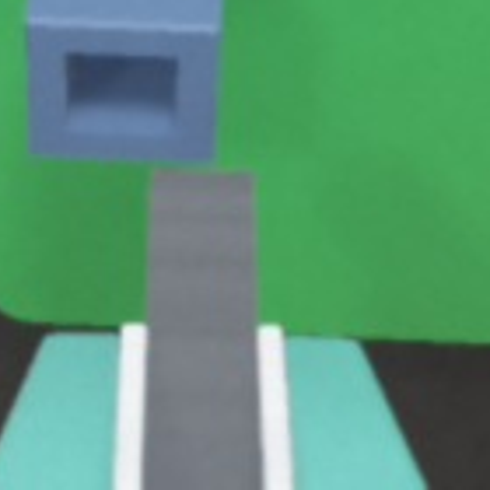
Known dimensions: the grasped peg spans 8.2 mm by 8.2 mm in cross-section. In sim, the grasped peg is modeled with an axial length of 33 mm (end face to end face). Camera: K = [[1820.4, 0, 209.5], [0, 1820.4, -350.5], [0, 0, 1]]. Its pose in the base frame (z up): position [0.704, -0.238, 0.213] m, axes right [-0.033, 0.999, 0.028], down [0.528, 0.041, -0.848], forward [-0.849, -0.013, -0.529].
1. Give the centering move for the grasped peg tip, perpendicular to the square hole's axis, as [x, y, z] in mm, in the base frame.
[0.0, -7.0, 2.7]
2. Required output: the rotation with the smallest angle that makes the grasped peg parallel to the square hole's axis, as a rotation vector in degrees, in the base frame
[0, -1, -2]
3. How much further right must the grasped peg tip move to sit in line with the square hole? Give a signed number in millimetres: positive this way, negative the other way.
-7
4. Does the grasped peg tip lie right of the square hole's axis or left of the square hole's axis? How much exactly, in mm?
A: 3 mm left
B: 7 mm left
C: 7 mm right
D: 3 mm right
C
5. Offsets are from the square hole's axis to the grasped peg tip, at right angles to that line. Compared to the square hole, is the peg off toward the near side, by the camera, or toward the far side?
Toward the far side, 2 mm.
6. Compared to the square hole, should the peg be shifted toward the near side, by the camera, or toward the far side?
Toward the near side, 2 mm.
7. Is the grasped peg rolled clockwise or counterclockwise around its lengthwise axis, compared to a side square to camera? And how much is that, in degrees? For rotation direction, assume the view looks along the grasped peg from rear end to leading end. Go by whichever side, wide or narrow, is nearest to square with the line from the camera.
Clockwise, 1°
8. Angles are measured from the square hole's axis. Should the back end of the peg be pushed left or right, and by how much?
Left, 2°
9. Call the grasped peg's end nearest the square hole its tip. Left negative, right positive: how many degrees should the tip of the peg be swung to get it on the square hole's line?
2°
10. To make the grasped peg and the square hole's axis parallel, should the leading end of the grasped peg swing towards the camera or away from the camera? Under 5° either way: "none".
none
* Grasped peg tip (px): [200, 201]
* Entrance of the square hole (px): [121, 95]
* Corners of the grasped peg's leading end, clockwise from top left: [150, 165], [253, 167], [249, 235], [149, 234]
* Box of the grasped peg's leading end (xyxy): [149, 165, 253, 235]
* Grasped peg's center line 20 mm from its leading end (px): [200, 425]
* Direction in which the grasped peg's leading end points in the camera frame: [0.00, -0.54, 0.84]
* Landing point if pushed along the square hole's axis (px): [204, 122]
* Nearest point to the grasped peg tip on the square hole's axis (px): [113, 173]
